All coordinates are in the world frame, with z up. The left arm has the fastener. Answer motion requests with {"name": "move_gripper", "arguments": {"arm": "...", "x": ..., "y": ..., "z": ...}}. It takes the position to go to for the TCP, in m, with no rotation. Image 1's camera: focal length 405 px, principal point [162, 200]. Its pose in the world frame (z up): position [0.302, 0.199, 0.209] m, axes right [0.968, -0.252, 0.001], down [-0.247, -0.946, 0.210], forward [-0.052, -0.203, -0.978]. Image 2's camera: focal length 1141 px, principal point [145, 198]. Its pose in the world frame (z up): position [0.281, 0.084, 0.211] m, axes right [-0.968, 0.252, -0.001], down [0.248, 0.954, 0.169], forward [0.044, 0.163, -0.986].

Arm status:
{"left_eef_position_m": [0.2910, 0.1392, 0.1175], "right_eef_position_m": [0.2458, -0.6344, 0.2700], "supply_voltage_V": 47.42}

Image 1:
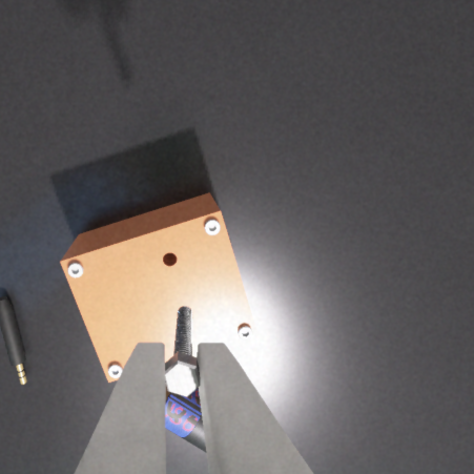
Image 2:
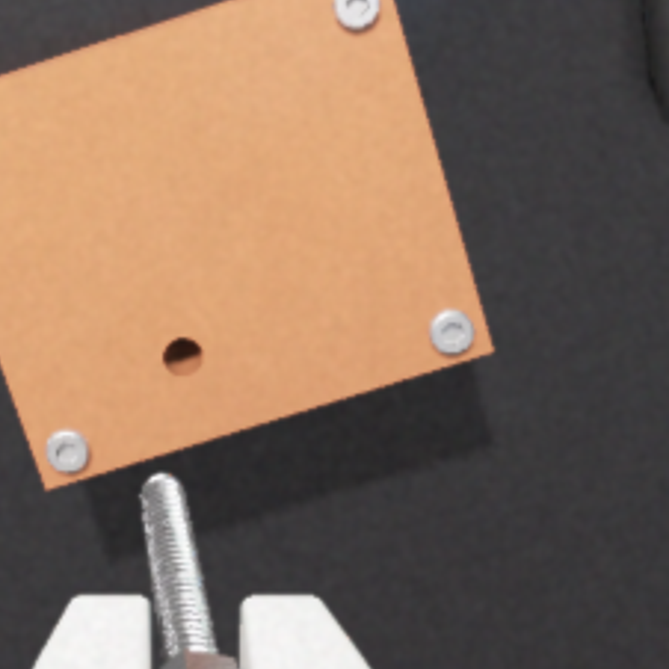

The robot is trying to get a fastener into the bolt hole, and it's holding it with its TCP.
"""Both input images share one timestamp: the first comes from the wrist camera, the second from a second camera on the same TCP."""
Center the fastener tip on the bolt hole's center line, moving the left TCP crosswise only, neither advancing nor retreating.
{"name": "move_gripper", "arguments": {"arm": "left", "x": 0.2872, "y": 0.1399, "z": 0.1175}}

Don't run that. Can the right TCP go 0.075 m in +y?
{"name": "move_gripper", "arguments": {"arm": "right", "x": 0.2458, "y": -0.5594, "z": 0.2700}}
